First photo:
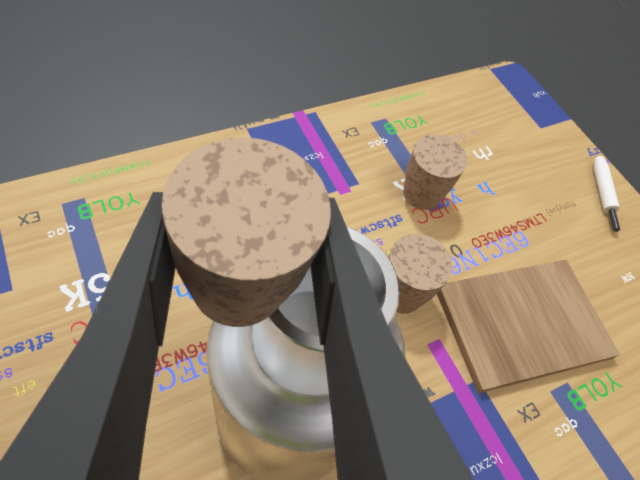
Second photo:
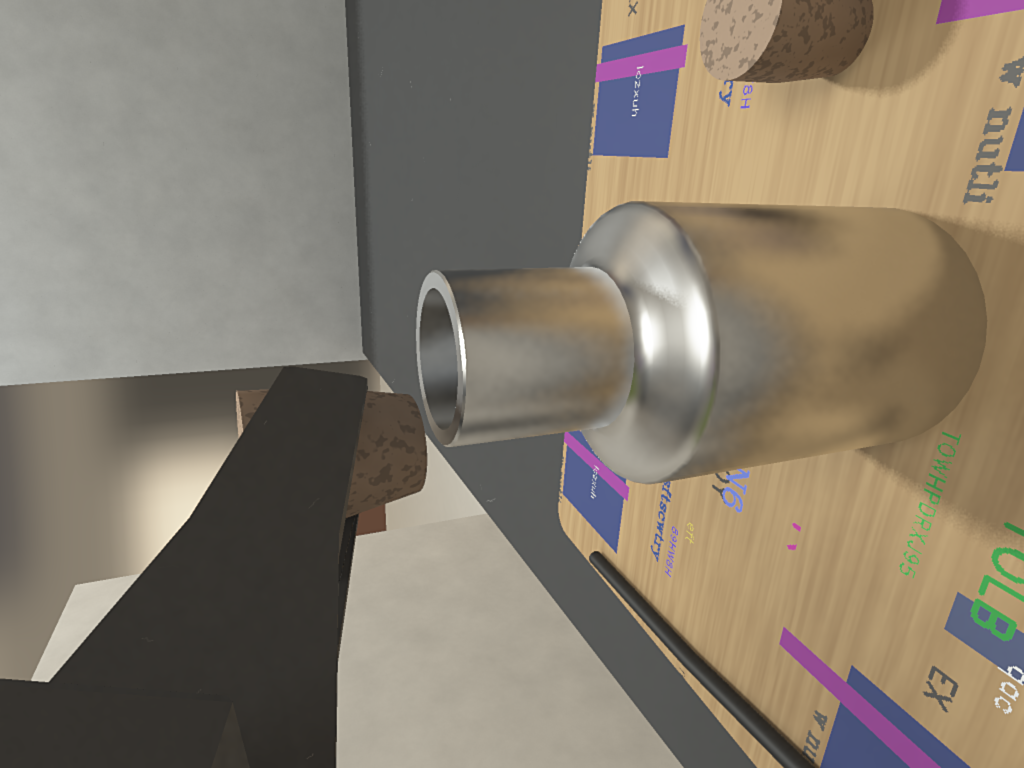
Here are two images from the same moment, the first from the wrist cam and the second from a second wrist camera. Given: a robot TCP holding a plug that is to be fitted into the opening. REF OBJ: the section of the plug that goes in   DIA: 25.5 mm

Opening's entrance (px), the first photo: (328, 282)
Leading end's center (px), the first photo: (238, 282)
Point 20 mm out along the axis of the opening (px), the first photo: (343, 235)
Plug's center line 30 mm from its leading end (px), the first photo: (248, 208)
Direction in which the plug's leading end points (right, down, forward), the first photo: [-0.19, 0.47, 0.86]
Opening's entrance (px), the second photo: (436, 359)
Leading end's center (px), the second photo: (411, 443)
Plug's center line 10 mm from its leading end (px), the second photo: (362, 449)
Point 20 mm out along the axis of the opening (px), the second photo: (325, 367)
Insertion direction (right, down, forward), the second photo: [0.93, -0.09, 0.37]
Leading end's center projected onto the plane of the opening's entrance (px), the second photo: (428, 440)
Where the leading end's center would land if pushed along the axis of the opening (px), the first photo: (238, 289)

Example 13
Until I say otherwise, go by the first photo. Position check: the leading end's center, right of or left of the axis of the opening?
Left

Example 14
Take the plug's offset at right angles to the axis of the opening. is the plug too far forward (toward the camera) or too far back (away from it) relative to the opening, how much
too far forward, 5.3 mm

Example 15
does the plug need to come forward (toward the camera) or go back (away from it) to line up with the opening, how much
back, 5.3 mm

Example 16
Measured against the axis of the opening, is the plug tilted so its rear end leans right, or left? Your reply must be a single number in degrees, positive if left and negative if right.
-3.6

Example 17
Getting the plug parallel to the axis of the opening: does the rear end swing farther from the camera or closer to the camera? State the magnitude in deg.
Farther, 2.6°

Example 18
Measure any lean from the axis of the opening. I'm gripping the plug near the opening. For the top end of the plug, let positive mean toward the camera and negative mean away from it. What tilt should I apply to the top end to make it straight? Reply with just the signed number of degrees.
-2.6

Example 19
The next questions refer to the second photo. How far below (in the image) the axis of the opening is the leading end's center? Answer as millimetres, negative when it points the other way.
15.7

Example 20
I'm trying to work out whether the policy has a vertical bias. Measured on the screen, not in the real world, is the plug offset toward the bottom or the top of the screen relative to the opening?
Bottom
